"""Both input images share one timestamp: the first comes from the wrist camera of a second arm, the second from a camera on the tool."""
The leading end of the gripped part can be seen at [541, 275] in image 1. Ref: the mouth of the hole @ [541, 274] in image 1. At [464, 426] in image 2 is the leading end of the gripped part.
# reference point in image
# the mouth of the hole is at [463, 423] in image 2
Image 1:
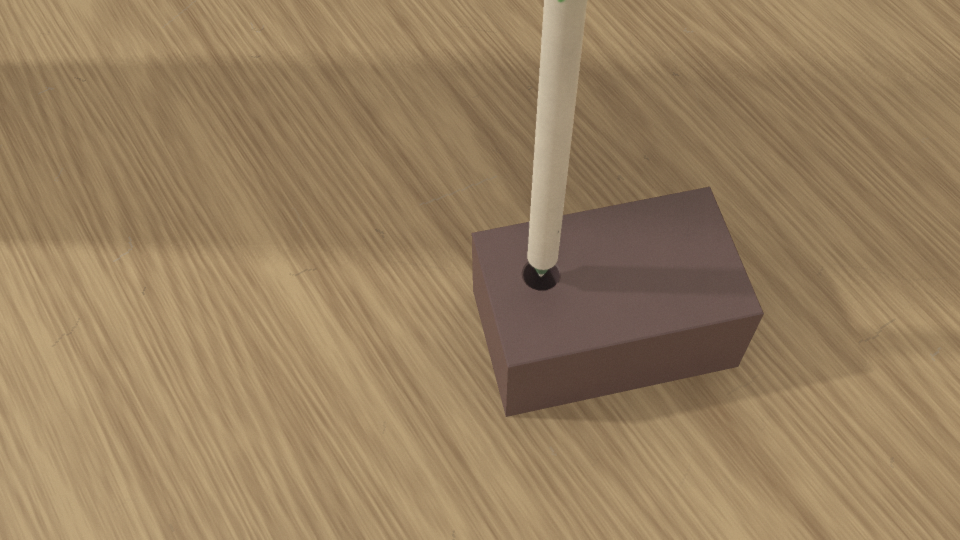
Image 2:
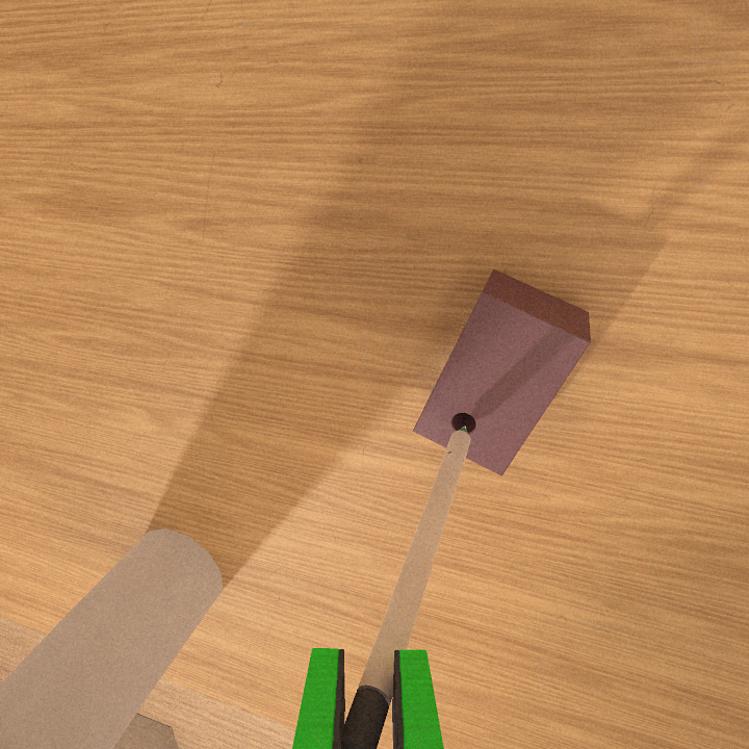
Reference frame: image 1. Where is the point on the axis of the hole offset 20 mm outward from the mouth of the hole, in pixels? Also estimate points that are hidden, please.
[545, 233]
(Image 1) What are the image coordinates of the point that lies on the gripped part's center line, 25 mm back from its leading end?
[545, 223]
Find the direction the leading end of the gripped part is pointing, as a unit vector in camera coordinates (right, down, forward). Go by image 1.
[0.01, 0.52, 0.86]
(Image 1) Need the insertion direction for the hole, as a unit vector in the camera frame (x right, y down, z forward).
[0.01, 0.52, 0.86]
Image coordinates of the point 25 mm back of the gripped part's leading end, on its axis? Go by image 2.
[453, 460]
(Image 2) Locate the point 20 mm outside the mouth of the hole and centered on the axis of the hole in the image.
[454, 450]
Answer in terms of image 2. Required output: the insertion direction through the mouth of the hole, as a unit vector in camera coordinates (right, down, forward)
[0.33, -0.44, 0.84]
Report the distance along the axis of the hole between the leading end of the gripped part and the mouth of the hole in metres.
0.0010 m
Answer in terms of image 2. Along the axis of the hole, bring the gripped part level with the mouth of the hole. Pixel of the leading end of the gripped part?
[465, 425]
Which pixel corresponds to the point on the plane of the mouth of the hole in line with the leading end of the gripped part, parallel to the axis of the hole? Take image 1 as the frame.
[540, 277]
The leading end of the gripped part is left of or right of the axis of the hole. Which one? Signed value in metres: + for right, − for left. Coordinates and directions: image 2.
0.0009
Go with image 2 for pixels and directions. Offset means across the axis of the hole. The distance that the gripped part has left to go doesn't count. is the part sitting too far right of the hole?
yes
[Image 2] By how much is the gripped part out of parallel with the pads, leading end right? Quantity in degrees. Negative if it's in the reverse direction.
18
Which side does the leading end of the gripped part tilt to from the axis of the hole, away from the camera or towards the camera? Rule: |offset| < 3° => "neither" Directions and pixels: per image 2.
neither
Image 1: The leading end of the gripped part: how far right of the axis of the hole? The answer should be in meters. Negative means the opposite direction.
-0.0001
